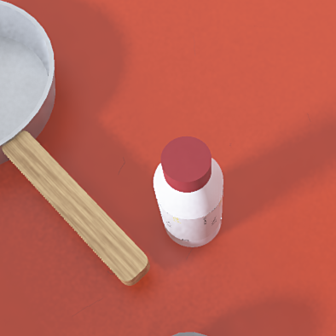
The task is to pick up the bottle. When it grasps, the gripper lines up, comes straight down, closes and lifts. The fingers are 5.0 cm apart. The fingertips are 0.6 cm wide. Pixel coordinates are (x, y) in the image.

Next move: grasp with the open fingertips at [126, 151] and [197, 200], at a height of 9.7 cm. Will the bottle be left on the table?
Yes
